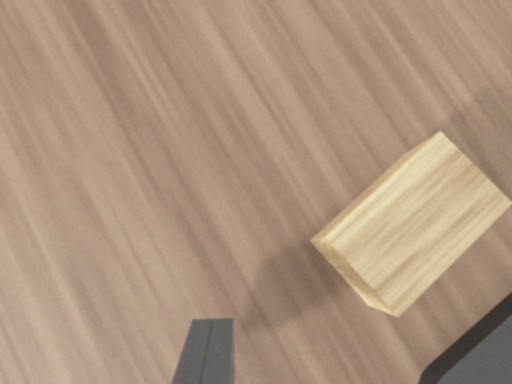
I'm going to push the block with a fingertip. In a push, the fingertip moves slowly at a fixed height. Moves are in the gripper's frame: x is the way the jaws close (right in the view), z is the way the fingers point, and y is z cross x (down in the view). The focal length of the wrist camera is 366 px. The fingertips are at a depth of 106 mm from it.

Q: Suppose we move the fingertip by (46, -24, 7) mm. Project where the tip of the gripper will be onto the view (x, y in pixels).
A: (365, 253)

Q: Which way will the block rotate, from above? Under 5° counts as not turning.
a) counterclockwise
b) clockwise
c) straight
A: c

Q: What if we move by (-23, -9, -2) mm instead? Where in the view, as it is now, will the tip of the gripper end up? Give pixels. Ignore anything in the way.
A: (131, 321)
